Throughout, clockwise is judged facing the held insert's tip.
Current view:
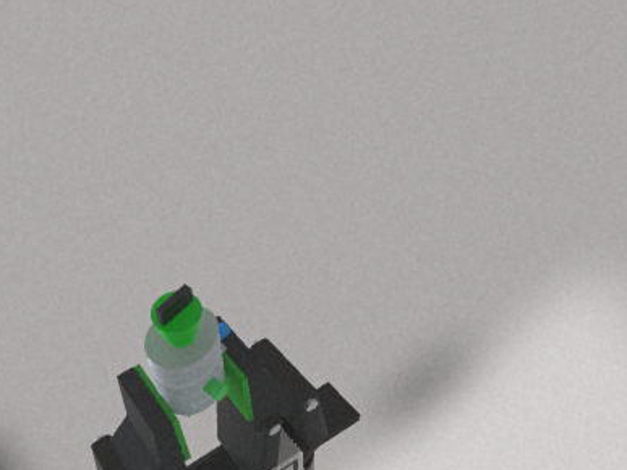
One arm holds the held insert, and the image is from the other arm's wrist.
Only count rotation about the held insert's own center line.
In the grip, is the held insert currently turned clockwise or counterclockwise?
counterclockwise
